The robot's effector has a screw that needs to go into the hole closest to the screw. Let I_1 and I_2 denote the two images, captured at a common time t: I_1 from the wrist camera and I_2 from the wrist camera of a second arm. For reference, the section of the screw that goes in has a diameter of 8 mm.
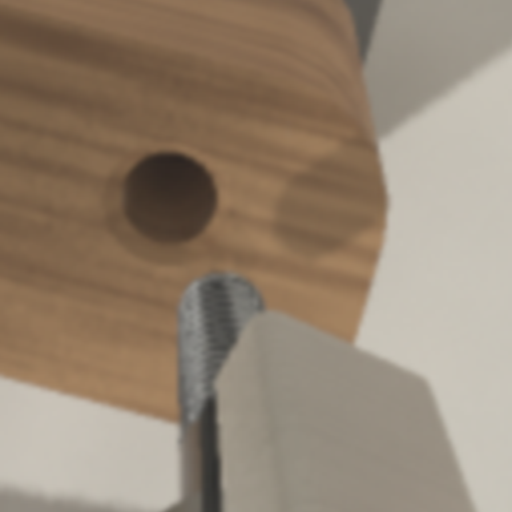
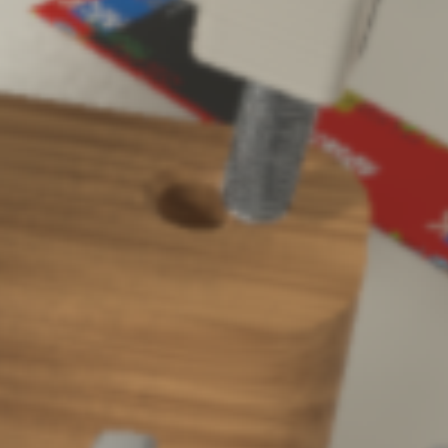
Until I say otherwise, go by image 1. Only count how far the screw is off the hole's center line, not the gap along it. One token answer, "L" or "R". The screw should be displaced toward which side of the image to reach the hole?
L

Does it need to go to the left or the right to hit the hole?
left

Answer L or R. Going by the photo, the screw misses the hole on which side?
R

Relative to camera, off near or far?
Far

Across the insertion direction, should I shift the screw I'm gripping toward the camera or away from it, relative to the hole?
I should shift it toward the camera.
